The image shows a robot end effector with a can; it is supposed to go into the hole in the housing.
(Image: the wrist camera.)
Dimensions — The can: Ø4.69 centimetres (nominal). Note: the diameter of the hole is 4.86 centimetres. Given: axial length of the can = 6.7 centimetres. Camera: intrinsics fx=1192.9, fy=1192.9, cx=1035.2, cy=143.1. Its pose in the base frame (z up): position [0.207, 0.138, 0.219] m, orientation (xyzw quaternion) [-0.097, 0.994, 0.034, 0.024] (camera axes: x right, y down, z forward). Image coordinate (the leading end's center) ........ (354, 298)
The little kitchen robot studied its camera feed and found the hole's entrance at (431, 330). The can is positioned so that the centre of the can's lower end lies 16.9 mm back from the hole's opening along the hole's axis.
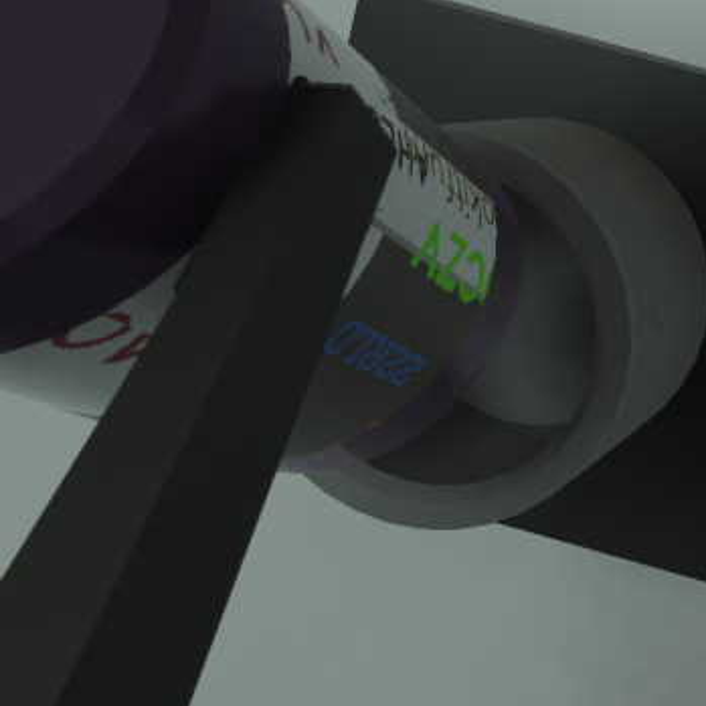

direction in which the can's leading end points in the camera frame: [0.04, 0.43, 0.90]
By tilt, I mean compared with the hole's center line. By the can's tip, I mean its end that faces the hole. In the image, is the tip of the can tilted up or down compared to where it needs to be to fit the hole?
down
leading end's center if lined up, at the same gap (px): (361, 358)
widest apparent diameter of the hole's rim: 326 px
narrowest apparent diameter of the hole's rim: 309 px
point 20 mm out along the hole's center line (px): (346, 363)
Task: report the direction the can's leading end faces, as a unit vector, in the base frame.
[-0.09, 0.48, -0.87]
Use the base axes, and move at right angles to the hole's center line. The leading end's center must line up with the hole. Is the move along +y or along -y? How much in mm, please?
+y, 8 mm
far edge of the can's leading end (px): (192, 341)
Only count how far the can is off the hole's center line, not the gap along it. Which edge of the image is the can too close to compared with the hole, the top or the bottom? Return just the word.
top
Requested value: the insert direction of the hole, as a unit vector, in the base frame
[0.00, 0.00, -1.00]
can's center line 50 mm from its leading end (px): (68, 134)
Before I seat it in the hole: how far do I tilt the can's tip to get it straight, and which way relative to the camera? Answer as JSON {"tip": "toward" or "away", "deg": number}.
{"tip": "toward", "deg": 11}
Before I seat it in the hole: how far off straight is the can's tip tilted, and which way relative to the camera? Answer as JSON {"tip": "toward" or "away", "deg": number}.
{"tip": "away", "deg": 11}
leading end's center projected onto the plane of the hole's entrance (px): (425, 276)
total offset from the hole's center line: 8 mm
